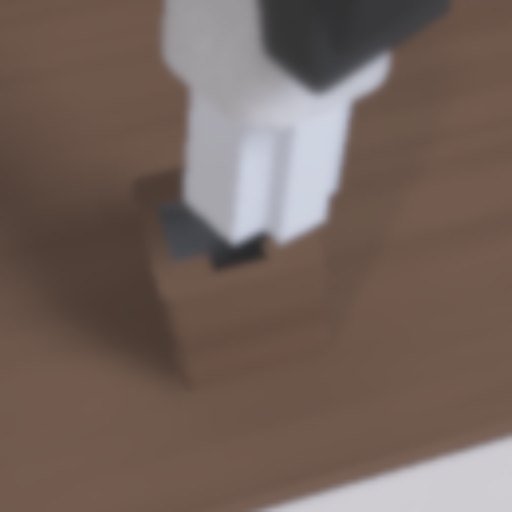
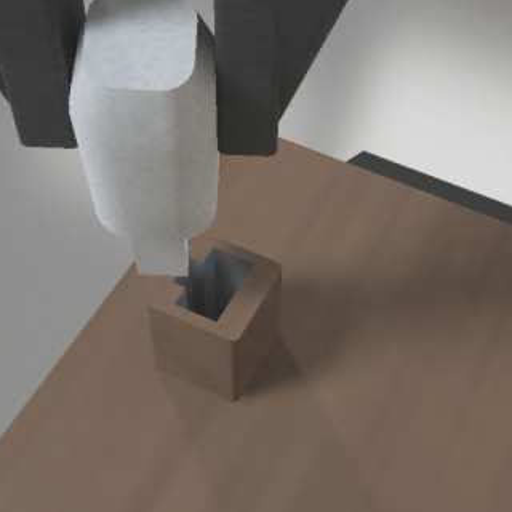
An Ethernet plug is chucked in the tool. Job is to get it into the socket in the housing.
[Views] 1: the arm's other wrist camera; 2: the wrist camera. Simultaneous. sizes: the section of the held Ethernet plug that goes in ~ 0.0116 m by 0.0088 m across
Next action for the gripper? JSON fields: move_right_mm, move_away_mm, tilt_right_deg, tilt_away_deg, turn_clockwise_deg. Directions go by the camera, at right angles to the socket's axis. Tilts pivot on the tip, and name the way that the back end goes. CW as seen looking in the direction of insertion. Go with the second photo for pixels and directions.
{"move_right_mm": 6.4, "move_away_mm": -0.9, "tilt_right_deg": 0, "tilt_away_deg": 13, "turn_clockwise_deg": 26}
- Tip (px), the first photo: (261, 197)
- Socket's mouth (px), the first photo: (226, 219)
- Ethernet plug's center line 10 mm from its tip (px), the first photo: (271, 110)
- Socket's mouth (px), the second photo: (215, 283)
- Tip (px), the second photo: (165, 237)
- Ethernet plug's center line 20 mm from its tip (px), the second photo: (156, 160)
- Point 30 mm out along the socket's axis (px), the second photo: (209, 133)
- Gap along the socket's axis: 10 mm
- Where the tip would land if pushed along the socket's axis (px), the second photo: (170, 281)
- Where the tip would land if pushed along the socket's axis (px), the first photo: (269, 260)
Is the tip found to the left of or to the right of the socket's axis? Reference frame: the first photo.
Right
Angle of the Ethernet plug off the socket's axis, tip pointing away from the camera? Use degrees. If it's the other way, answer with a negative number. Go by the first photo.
-8
